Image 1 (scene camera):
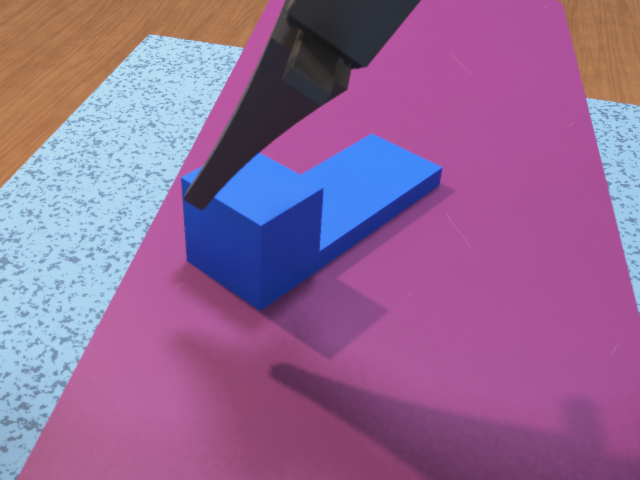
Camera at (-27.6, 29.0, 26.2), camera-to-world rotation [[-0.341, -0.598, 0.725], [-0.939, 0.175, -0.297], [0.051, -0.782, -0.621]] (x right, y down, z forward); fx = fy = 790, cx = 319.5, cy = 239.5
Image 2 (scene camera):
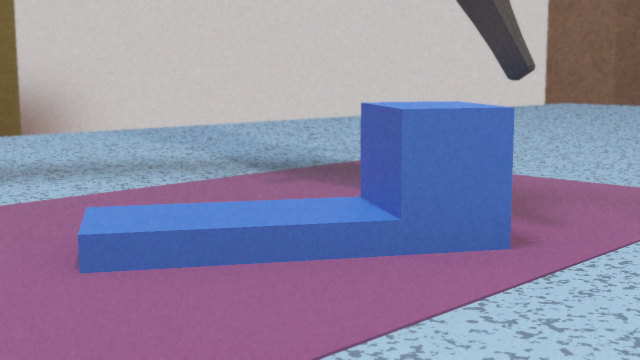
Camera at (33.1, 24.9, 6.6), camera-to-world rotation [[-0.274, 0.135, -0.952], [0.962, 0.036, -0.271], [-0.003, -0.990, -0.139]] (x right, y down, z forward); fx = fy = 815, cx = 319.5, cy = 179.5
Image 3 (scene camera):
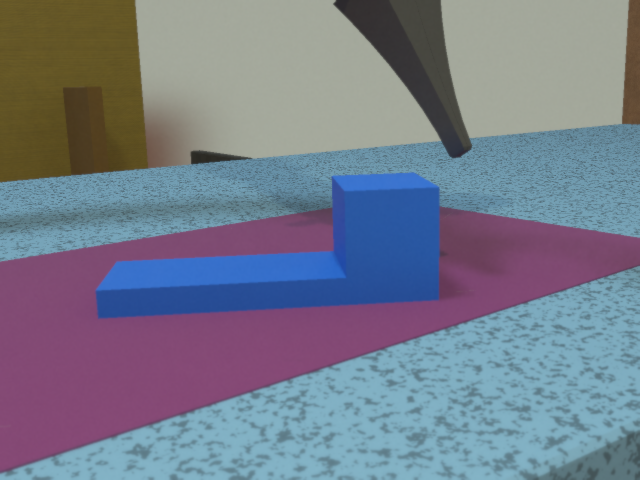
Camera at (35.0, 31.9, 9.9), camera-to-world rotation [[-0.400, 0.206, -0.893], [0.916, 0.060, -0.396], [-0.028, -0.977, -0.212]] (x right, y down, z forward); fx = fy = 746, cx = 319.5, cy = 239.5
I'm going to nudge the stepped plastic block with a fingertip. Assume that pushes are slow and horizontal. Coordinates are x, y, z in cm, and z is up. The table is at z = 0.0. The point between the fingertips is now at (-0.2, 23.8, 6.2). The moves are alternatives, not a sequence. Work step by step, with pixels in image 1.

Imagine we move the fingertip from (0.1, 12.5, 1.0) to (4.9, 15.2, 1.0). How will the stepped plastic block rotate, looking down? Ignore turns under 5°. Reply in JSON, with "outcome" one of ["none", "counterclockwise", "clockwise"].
Center of mass: (292, 212)
Path: (413, 245) to (332, 201)
Looking along the push, its line passes 3.1 cm right of the center of mass.
Pushing on the right turns it counterclockwise.
Answer: {"outcome": "counterclockwise"}

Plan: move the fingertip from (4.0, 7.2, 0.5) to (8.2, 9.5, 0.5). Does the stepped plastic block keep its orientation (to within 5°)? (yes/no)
Center of mass: (292, 212)
Path: (466, 194) to (400, 162)
Looking along the push, its line passes 9.7 cm right of the center of mass.
Pushing on the right turns it counterclockwise.
Answer: no

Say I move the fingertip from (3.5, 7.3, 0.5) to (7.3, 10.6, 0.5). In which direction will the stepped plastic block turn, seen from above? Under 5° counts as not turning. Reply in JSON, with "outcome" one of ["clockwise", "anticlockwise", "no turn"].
Center of mass: (292, 212)
Path: (469, 200) to (389, 173)
Looking along the push, its line passes 8.1 cm right of the center of mass.
Pushing on the right turns it counterclockwise.
Answer: {"outcome": "anticlockwise"}
